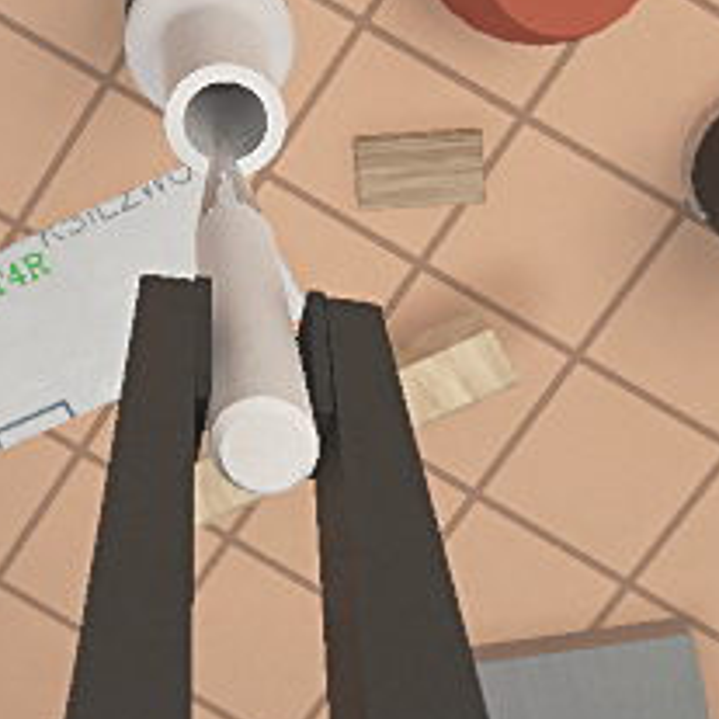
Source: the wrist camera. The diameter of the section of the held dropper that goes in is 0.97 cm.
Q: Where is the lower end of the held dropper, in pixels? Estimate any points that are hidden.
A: [219, 141]
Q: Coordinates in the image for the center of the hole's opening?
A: [225, 121]
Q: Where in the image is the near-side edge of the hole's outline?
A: [217, 81]
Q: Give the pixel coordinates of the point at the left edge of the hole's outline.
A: [183, 128]
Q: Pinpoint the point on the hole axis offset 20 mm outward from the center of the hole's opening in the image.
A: [233, 165]
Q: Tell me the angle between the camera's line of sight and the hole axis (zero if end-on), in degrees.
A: 19°
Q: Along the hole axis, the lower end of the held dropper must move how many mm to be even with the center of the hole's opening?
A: 9.9 mm
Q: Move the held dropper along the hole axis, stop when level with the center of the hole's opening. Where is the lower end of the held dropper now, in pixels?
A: [215, 120]
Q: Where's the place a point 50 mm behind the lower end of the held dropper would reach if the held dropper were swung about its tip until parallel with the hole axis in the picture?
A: [244, 281]
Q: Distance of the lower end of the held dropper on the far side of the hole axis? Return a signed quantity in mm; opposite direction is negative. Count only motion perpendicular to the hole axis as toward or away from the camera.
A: -0.4
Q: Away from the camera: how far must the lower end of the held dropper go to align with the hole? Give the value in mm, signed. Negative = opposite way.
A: 0.4
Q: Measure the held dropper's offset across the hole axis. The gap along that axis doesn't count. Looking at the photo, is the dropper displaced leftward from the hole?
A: Yes
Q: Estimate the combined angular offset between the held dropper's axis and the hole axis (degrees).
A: 1°
